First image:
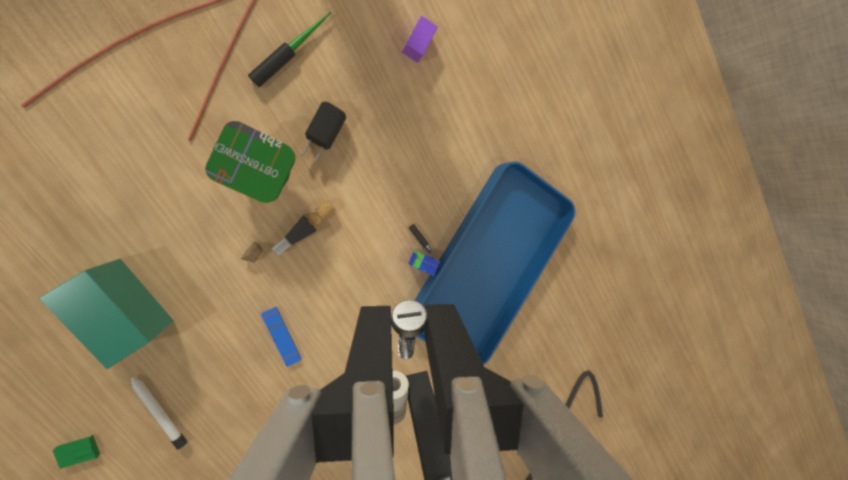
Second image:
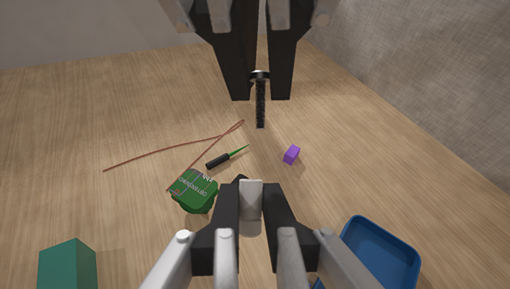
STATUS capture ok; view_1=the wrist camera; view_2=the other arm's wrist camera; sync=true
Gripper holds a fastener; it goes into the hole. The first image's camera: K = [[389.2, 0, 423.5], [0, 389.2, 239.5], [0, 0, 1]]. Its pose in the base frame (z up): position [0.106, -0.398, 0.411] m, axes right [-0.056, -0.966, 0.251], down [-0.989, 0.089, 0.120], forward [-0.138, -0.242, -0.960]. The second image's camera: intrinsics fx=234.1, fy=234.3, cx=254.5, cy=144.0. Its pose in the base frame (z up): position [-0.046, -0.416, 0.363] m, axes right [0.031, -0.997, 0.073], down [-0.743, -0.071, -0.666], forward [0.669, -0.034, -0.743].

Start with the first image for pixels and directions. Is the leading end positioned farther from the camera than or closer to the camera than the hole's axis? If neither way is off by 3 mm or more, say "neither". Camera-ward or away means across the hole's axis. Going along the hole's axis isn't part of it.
neither

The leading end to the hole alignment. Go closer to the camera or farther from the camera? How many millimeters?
Farther, 1 mm

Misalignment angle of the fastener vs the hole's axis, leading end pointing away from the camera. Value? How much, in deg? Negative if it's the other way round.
8
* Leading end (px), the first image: (406, 352)
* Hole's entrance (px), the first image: (393, 384)
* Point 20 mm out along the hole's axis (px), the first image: (394, 360)
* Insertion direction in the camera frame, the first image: [-0.07, 0.72, 0.69]
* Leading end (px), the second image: (260, 129)
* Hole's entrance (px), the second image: (251, 179)
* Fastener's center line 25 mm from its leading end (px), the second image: (260, 82)
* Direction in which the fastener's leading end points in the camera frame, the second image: [0.00, 1.00, 0.05]
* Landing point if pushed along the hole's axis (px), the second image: (258, 180)
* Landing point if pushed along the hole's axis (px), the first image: (403, 385)
